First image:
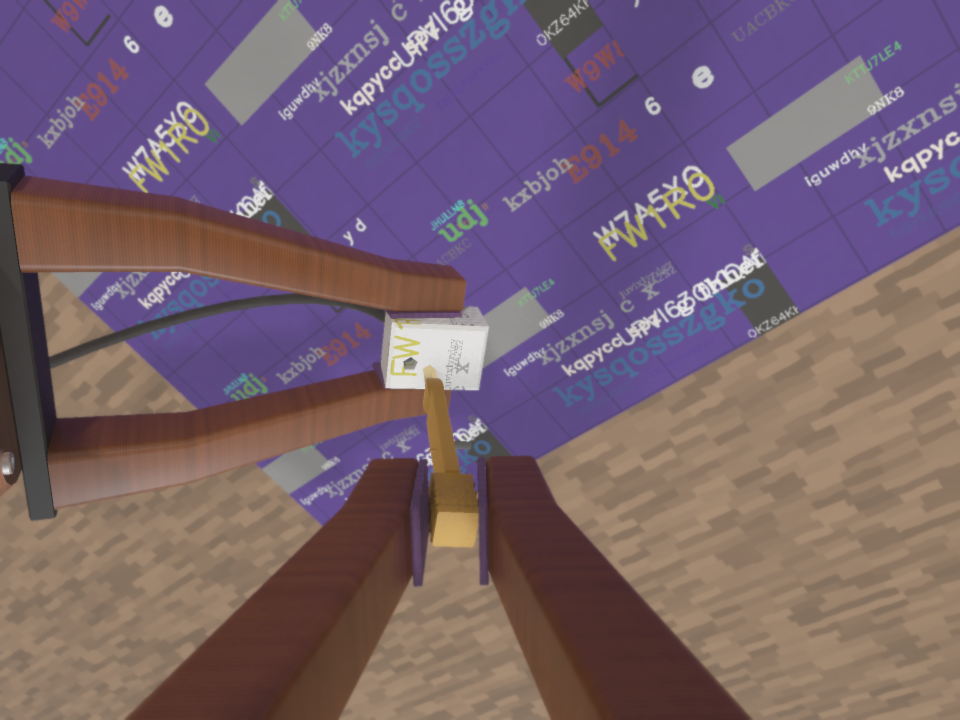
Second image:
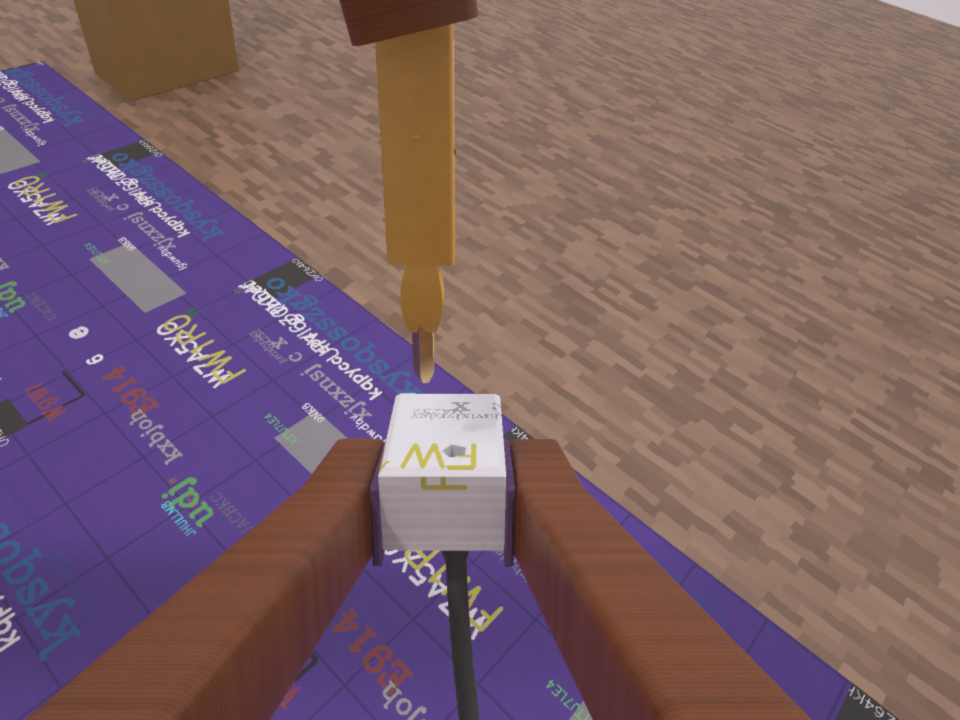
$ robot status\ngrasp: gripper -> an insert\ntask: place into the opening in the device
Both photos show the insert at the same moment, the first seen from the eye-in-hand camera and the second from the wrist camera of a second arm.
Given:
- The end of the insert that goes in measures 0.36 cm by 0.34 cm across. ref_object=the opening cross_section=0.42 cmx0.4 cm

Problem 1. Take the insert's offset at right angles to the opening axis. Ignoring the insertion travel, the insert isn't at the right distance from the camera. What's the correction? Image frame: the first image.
Move it farther from the camera.
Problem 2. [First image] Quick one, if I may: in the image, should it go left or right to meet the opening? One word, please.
left
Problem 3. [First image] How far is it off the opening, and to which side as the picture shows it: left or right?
4 mm to the right
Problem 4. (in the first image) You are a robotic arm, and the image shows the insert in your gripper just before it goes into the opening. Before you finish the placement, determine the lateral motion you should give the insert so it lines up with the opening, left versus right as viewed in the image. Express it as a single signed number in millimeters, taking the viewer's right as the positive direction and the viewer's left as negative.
-4 mm
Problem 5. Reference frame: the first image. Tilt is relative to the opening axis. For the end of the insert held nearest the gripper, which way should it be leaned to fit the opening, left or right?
right
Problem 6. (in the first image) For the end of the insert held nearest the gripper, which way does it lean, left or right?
left
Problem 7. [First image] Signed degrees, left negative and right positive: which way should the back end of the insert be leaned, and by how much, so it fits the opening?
+4°
